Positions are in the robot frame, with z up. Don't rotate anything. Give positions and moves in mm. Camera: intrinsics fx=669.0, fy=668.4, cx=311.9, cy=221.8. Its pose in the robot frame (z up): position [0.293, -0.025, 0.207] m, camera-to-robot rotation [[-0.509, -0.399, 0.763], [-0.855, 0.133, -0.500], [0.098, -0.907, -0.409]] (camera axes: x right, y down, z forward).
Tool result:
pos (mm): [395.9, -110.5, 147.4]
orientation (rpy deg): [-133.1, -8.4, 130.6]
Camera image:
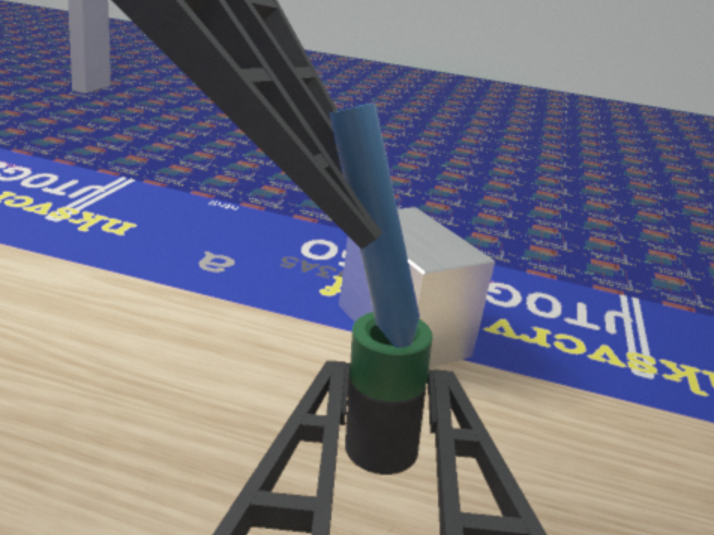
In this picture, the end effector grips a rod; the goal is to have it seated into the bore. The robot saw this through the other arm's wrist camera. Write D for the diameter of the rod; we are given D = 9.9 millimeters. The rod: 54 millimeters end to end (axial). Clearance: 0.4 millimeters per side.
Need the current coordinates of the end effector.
[395.9, -110.5, 147.4]
